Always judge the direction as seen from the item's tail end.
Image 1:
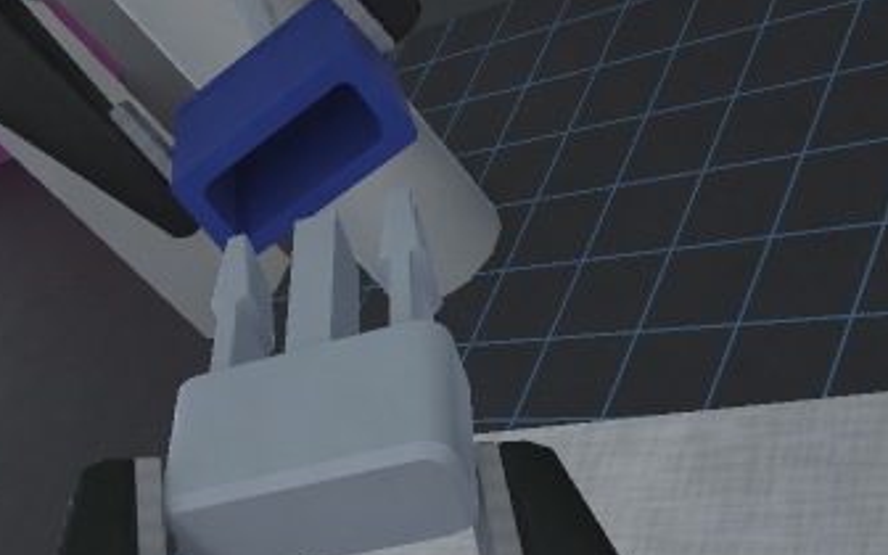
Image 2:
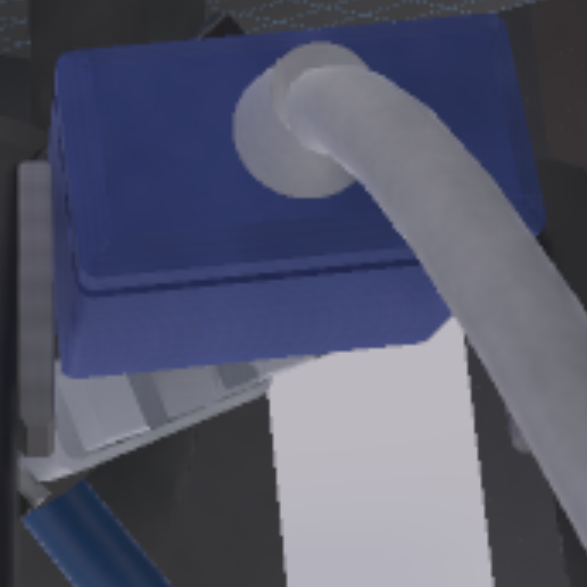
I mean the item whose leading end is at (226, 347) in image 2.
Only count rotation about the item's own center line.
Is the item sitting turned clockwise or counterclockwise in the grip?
Counterclockwise
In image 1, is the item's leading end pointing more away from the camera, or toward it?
Away
